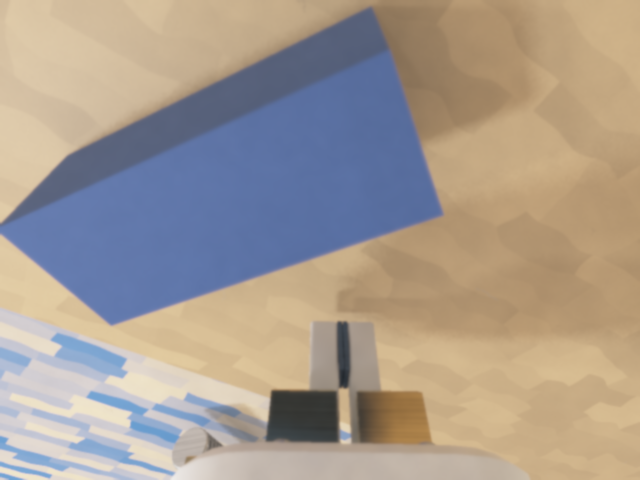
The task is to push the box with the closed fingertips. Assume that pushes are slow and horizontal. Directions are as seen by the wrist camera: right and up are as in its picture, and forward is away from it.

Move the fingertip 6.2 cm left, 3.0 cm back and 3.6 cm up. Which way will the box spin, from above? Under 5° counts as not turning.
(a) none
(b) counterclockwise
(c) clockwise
c
